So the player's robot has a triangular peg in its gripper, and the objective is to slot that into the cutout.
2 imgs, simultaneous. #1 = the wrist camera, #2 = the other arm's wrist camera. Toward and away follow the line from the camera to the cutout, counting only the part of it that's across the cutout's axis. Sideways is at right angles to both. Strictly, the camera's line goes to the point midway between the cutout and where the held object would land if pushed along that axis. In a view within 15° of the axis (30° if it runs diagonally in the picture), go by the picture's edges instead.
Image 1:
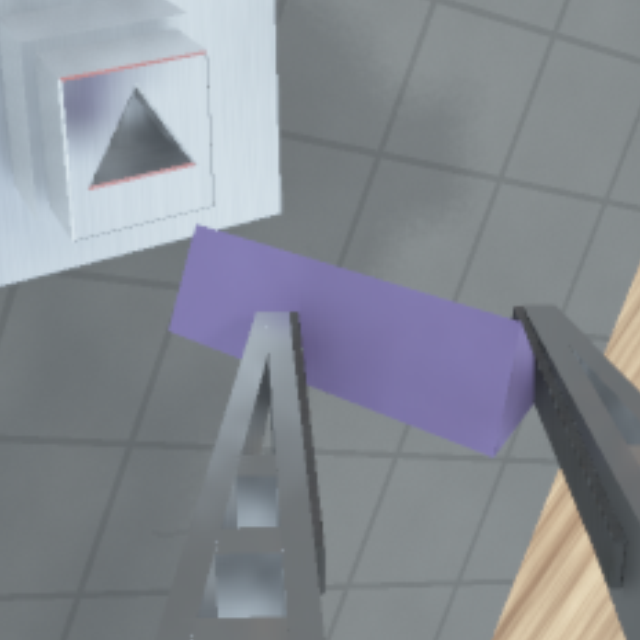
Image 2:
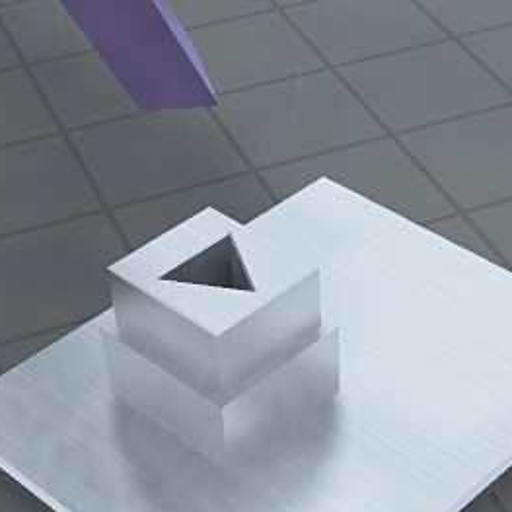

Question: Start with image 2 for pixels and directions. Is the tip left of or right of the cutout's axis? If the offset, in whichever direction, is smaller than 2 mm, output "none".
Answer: none
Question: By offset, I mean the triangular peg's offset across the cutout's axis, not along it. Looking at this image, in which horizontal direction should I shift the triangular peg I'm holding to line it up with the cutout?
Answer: To the right.
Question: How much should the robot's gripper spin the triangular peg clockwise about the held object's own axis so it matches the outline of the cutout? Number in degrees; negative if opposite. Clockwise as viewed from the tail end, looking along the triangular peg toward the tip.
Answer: 0.0
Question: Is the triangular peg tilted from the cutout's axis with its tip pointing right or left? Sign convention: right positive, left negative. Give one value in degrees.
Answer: 19.4
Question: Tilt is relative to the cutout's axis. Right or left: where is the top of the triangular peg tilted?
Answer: left
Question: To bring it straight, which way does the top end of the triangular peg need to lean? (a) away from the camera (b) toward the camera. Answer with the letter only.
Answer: a
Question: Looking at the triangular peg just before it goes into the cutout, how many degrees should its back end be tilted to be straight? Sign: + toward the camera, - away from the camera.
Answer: -20.2°
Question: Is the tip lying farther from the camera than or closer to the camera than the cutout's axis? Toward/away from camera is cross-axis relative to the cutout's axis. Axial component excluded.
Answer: farther
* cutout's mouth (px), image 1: (141, 146)
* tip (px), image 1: (200, 279)
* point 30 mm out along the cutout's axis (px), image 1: (232, 242)
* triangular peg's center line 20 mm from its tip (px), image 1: (346, 329)
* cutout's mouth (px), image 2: (212, 266)
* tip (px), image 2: (184, 87)
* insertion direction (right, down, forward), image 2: [0.02, 0.70, 0.71]
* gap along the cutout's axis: 27 mm
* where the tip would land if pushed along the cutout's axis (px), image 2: (201, 242)
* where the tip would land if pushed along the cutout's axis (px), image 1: (123, 188)
